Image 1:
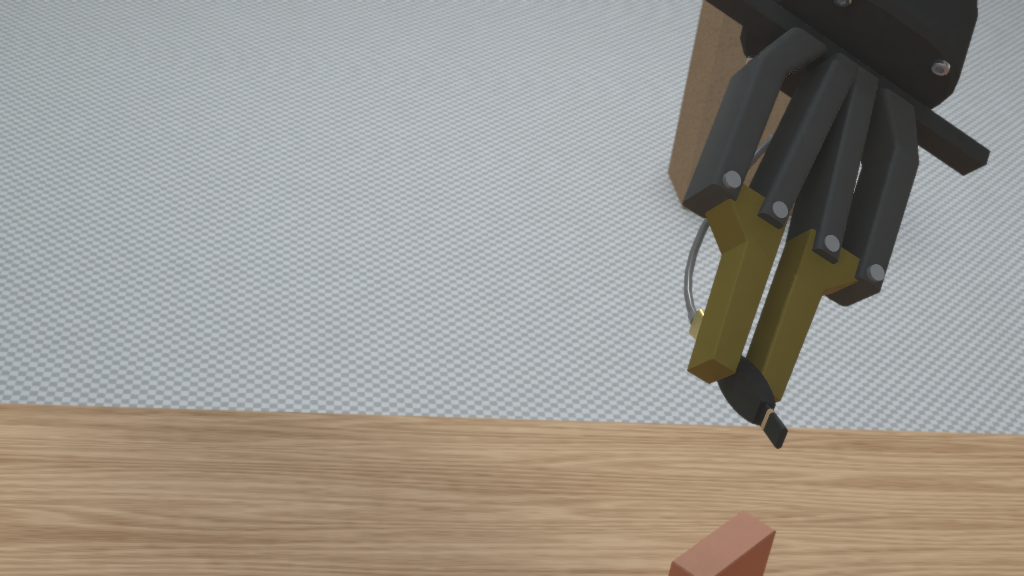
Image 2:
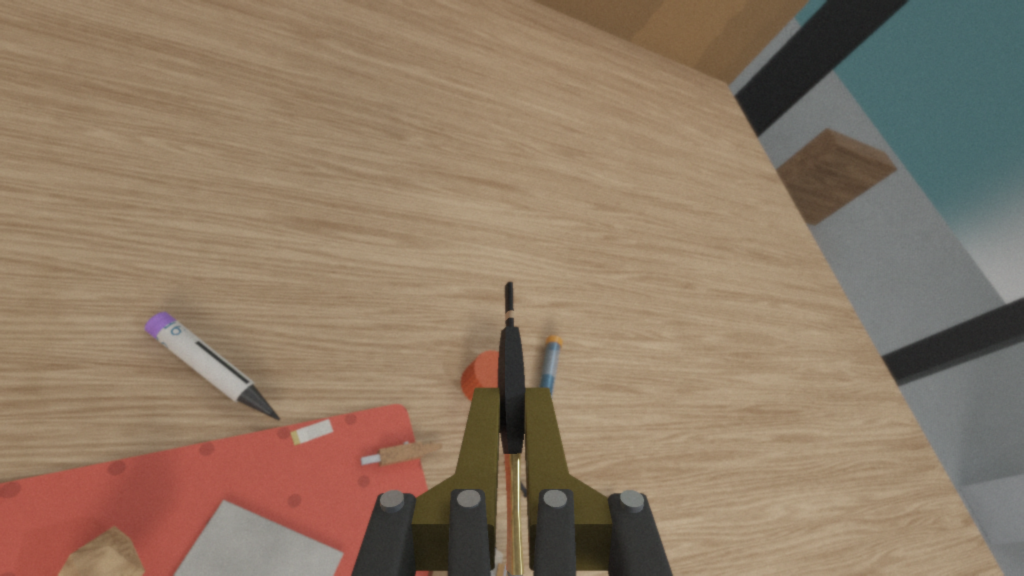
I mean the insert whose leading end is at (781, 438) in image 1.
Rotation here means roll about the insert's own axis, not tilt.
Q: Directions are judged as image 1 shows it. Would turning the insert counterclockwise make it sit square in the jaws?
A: no
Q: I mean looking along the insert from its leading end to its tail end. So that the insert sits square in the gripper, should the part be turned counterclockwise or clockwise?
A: clockwise
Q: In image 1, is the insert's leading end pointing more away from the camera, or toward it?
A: toward
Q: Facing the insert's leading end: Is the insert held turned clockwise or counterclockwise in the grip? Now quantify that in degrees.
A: 15° counterclockwise
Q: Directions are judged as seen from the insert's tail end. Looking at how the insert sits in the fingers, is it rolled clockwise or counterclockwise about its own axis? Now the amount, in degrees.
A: 15° clockwise
